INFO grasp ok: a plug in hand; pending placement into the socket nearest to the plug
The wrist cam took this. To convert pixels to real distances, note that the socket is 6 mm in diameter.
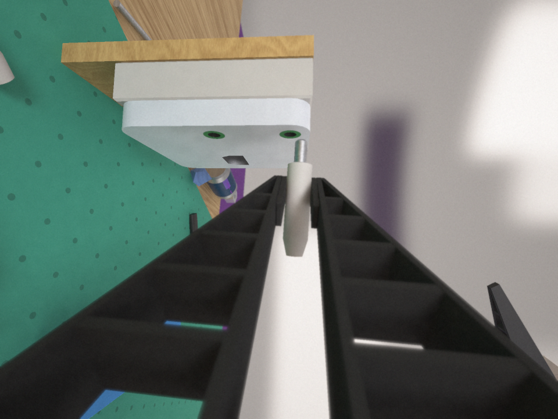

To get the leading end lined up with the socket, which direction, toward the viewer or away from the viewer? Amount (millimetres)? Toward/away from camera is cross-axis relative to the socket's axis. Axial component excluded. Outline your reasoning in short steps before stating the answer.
Leading end at x=301, y=140, socket at x=290, y=134
Gap along the axis ≈ 6.4 mm
Pushed straight in, it lands at x=301, y=126
Its miss has a component of 8.0 px toward the viewer
Scale that way ≈ 0.85 px/mm
Offset = 8.0 / 0.85 = 9.4 mm
=> 9.4 mm away
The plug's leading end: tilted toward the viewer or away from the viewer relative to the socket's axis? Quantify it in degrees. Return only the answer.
0°
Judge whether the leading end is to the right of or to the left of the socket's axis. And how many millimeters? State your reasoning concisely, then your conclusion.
Leading end at x=301, y=140, socket at x=290, y=134
Gap along the axis ≈ 6.4 mm
Pushed straight in, it lands at x=301, y=126
Its miss has a component of 11.5 px to the right
Scale that way ≈ 2.19 px/mm
Offset = 11.5 / 2.19 = 5.3 mm
=> 5.3 mm right
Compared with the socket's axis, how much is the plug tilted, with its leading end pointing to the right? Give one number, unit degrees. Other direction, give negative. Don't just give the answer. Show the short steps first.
Leading end at x=301, y=140
30 mm back along its center line: x=297, y=209
If it were straight, that would be at x=300, y=209
The difference has a component of 3.6 px to the left
At about 2.35 px/mm, that's 3.6 / 2.35 = 1.5 mm
Its tail end leans asin(1.5 / 30) = 3° that way, so its leading end points to the right
=> 3
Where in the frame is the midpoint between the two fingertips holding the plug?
x=298, y=186
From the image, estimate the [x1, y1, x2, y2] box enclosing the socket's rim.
[283, 132, 296, 136]
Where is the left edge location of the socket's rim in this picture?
x=283, y=134
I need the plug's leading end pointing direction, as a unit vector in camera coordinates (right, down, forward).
[0.07, -0.99, 0.08]
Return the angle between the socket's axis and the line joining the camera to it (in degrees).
69
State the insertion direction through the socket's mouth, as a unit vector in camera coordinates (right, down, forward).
[0.02, -1.00, 0.08]
